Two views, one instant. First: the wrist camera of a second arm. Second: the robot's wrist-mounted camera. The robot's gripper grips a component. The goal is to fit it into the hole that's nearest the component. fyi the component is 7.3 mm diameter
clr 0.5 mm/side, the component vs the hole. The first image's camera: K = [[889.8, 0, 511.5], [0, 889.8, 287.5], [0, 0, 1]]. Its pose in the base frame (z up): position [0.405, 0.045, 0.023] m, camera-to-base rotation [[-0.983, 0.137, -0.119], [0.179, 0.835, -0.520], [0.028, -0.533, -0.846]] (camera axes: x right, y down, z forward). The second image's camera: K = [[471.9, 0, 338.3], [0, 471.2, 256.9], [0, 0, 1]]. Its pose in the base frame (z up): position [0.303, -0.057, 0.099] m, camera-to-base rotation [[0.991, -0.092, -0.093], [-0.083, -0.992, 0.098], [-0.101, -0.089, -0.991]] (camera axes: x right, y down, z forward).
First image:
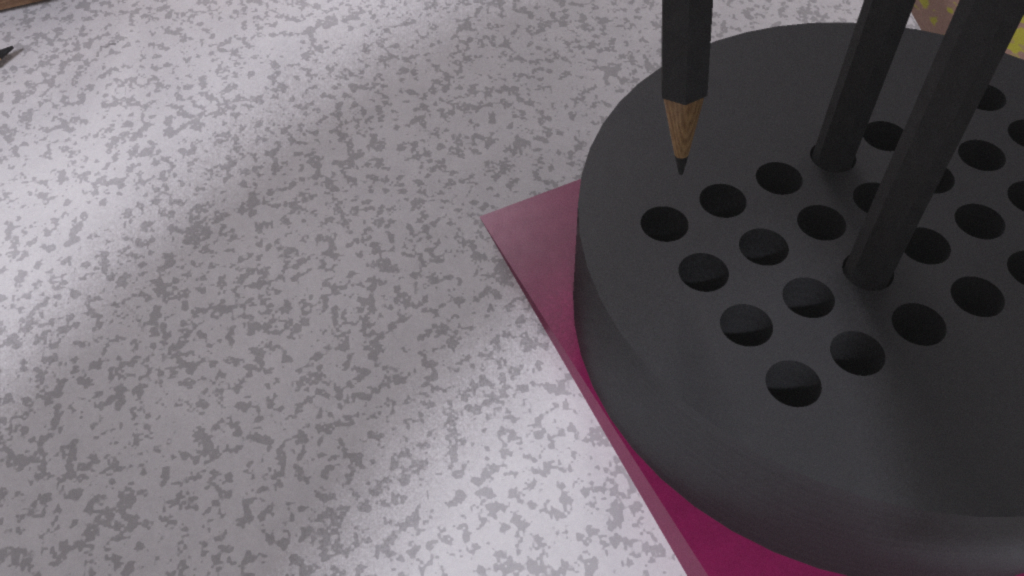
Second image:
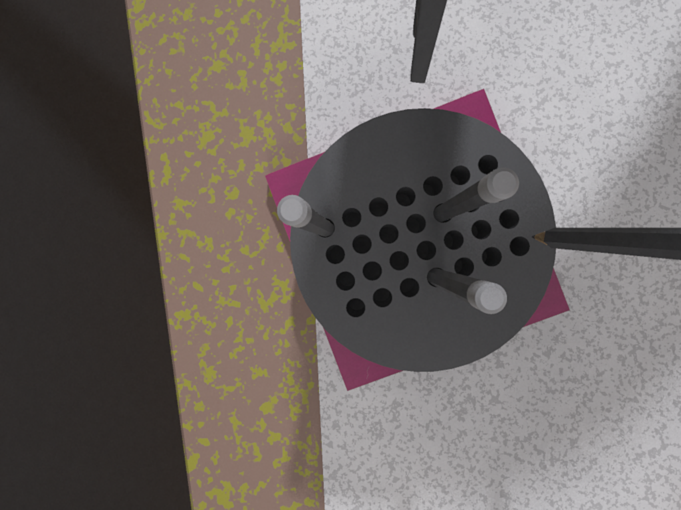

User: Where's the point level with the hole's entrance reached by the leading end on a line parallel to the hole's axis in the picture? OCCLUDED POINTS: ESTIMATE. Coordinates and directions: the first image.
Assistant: (669, 238)

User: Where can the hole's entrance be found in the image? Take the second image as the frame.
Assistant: (519, 246)

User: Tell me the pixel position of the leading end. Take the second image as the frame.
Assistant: (532, 236)

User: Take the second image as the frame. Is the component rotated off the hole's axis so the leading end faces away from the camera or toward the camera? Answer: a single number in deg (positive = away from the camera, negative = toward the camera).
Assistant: -5

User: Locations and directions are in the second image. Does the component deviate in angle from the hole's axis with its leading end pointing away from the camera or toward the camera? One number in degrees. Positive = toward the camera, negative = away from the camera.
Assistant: 5

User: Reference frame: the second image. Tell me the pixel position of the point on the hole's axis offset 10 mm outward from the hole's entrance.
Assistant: (527, 246)

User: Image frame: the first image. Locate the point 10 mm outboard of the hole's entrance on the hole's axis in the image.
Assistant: (671, 182)

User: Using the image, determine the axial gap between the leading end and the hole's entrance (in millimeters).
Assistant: 16 mm

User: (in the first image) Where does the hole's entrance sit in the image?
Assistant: (664, 223)

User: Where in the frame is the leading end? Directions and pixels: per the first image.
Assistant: (680, 173)

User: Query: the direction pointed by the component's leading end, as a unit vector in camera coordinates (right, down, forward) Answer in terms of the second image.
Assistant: [-0.03, -0.06, 1.00]

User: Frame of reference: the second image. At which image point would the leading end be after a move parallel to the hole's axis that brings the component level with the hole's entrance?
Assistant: (519, 238)

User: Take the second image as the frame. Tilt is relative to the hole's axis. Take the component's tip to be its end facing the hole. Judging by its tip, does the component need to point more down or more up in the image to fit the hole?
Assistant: down

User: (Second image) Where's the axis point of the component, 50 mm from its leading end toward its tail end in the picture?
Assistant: (613, 240)

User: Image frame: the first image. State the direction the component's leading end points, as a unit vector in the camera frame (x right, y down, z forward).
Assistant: [0.12, 0.64, 0.76]

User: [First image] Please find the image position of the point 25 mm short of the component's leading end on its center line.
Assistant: (685, 36)

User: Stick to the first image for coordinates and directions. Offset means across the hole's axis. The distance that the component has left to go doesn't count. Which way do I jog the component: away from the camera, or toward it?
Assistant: away

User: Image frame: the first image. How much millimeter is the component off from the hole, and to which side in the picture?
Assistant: 1 mm to the right

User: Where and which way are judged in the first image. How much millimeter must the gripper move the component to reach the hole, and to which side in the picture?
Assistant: 1 mm to the left
